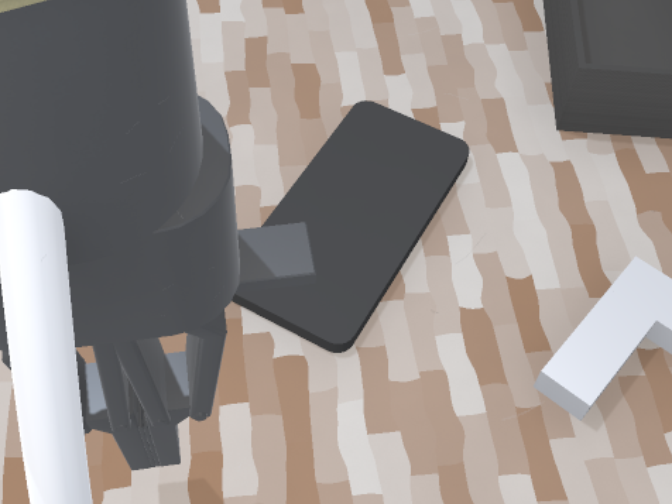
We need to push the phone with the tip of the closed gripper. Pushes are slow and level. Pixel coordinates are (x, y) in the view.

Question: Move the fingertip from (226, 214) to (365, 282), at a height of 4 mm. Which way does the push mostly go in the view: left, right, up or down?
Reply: right

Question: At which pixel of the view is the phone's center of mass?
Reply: (353, 215)

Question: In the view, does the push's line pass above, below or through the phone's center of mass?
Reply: Below it

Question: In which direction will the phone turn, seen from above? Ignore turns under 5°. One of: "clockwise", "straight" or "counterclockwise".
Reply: counterclockwise
